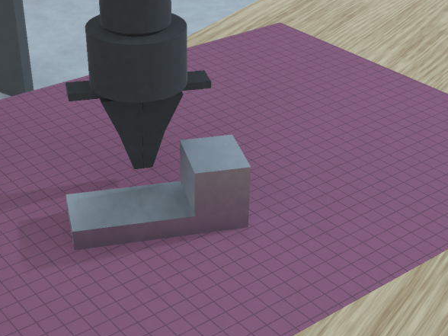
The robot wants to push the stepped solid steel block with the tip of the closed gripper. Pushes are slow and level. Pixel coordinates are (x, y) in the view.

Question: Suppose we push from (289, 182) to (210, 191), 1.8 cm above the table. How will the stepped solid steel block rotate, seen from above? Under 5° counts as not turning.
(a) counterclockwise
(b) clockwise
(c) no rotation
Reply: c
